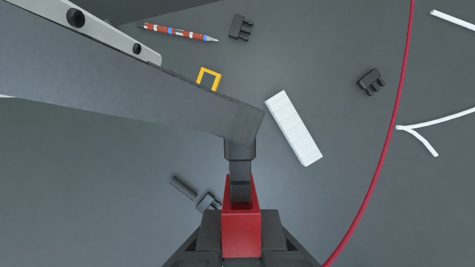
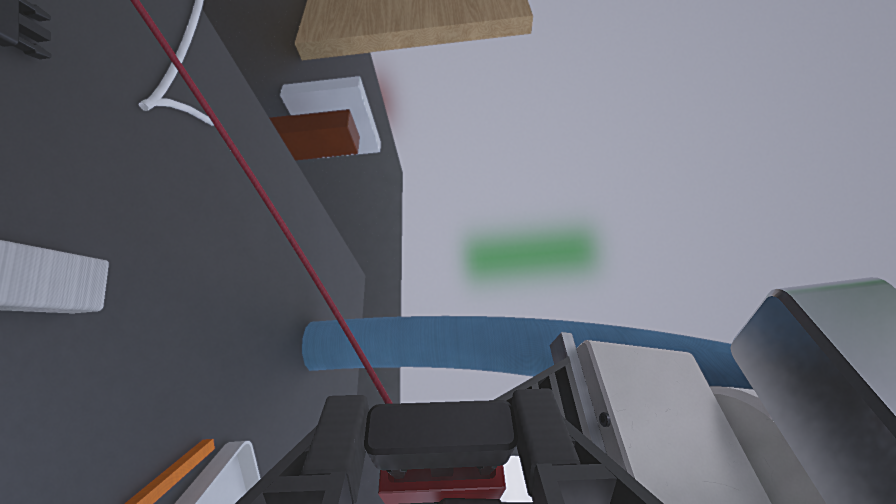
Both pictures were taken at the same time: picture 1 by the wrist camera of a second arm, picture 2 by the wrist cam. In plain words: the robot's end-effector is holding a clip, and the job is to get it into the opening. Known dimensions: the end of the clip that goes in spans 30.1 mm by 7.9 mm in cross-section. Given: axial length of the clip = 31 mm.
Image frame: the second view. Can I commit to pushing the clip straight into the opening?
Yes. It's lined up and straight, so push it straight in.
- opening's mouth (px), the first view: (240,189)
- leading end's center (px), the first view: (240,185)
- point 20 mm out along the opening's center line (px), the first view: (239,144)
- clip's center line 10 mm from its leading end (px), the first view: (239,162)
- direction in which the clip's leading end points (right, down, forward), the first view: [0.02, 0.98, 0.18]
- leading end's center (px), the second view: (441,461)
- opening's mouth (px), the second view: (442,463)
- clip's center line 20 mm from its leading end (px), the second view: (441,440)
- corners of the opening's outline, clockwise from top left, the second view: (389,448), (493,444), (496,478), (387,482)
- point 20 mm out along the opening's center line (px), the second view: (441,442)
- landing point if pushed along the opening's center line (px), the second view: (442,463)
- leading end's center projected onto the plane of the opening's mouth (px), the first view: (240,189)
